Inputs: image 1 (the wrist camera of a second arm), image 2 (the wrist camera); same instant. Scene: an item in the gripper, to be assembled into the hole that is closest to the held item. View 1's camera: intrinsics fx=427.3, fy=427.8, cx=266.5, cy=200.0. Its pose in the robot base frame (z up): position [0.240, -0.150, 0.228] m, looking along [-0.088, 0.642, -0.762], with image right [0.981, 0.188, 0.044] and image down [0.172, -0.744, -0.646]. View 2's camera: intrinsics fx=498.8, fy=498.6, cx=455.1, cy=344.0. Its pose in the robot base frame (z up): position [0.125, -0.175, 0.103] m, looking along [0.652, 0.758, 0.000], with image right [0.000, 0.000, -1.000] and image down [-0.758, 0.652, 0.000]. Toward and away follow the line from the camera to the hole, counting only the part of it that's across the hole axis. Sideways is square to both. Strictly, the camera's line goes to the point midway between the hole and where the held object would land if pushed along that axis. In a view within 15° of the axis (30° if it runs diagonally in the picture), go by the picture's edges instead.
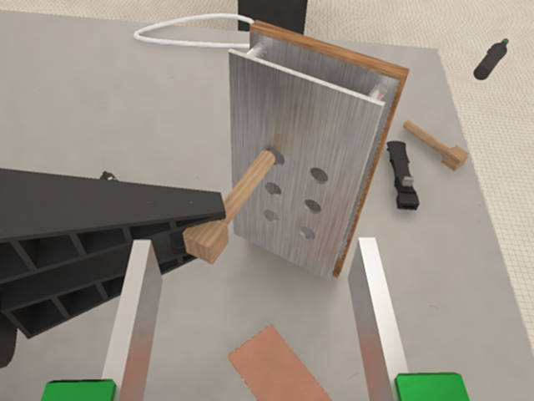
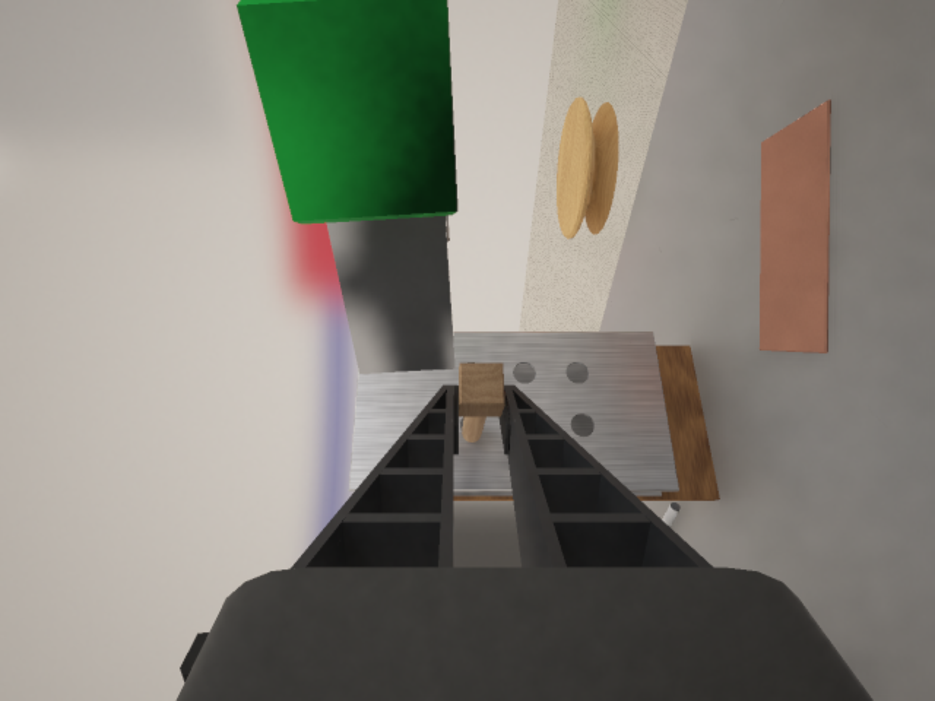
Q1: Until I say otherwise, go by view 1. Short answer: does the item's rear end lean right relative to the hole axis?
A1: Yes
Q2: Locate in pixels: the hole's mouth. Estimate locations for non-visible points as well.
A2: (275, 158)
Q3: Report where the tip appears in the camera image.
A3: (267, 157)
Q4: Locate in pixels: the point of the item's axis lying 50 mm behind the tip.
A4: (205, 239)
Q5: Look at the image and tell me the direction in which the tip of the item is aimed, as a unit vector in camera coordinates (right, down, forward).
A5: [0.47, -0.67, 0.57]
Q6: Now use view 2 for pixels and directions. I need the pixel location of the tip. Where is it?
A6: (471, 432)
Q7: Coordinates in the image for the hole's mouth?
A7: (472, 425)
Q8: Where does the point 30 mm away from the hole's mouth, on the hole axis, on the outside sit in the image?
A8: (474, 403)
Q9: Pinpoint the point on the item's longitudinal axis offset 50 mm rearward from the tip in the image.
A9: (480, 389)
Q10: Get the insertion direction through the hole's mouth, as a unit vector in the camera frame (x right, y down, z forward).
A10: [0.00, 0.38, 0.92]
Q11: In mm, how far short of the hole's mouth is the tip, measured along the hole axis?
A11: 1 mm
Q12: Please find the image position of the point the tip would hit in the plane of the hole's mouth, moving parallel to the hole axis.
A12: (471, 433)
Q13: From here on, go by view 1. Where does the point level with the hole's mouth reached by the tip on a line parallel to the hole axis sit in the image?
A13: (269, 155)
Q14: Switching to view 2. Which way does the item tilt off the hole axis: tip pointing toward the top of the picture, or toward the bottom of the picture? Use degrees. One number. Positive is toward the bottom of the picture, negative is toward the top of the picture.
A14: +1.3
